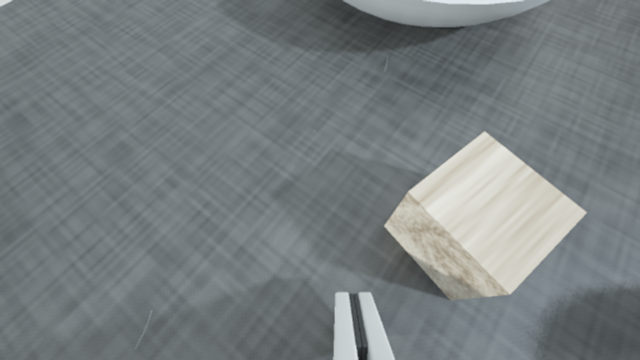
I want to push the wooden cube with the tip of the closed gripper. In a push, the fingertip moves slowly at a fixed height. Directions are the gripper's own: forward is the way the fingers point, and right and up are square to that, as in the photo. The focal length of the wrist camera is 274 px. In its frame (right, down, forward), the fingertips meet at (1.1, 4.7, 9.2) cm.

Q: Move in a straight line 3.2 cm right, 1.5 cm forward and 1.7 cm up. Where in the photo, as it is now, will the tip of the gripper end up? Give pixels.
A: (435, 250)

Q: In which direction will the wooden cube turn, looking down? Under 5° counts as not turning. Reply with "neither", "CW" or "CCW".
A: neither
